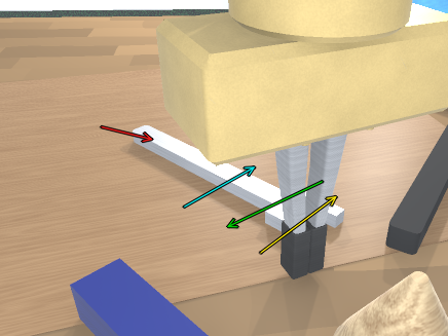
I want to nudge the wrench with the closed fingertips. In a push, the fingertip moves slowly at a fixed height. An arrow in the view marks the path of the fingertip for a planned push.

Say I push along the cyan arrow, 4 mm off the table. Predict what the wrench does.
It slides, and turns counterclockwise by about 15° (seen from above).
